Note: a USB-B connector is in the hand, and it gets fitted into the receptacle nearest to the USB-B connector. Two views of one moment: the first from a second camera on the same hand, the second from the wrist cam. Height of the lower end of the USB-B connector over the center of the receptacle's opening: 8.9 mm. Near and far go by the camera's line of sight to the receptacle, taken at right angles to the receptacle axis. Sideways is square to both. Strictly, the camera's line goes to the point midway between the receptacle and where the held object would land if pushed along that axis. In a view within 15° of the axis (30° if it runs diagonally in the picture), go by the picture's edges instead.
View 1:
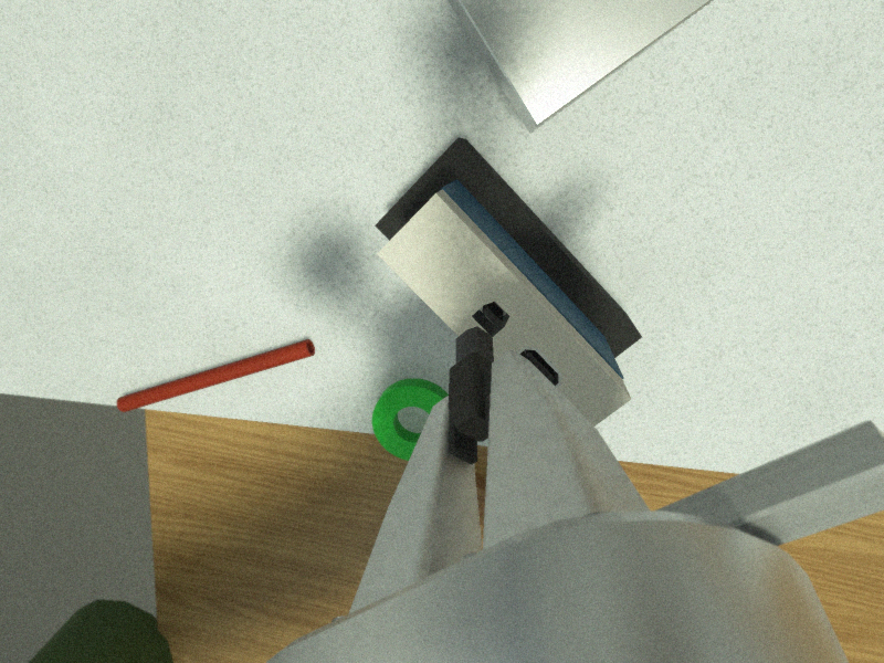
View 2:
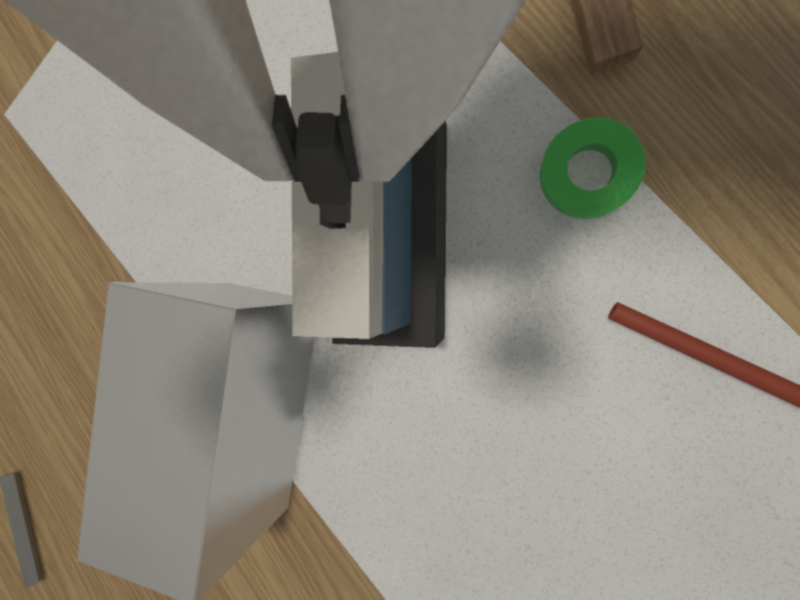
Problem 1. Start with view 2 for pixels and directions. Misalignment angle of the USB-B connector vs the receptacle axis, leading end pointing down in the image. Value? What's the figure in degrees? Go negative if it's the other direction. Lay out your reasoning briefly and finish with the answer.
Leading end at x=337, y=209
30 mm back along its center line: x=316, y=132
If it were straight, that would be at x=280, y=183
The difference has a component of 62.9 px up in the image
At about 5.16 px/mm, that's 62.9 / 5.16 = 12.2 mm
Its rear end leans asin(12.2 / 30) = 24° that way, so its leading end points down in the image
Final answer: 24
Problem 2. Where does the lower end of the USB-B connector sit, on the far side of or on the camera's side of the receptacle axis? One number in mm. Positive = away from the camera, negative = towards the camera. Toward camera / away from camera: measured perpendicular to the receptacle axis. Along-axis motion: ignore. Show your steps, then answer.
View 2: leading end at x=337, y=209, receptacle at x=332, y=213
View 1: leading end at x=475, y=337, receptacle at x=492, y=317
Let g be the gap along the axis, d the offset away from view 2's camera, and s the offset downward in view 2
s ≈ -1.5 mm
In view 2 it looks -0.8 mm out along the axis: 0.41 g + 0.91 d + 0.01 s = -0.8
In view 1 it looks 6.1 mm out along the axis: 0.3 g - 0.43 d - 0.85 s = 6.1
Solving: g = 9.0 mm, d = -4.9 mm
Final answer: -4.9
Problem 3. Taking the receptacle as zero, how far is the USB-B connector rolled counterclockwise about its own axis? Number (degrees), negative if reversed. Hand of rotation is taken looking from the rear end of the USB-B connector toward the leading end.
3
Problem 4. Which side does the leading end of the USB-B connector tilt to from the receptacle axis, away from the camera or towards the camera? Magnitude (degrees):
Away, 4°
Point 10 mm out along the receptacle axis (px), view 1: x=490, y=329
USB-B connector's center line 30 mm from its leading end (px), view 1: x=477, y=426
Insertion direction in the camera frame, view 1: [0.13, -0.32, 0.94]
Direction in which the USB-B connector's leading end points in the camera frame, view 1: [0.03, -0.68, 0.73]
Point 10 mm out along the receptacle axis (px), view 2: x=318, y=207
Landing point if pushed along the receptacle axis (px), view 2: x=349, y=215
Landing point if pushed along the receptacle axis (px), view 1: x=477, y=327
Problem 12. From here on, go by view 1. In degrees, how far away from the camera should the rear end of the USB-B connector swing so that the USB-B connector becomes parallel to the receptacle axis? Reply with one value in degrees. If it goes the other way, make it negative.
-23
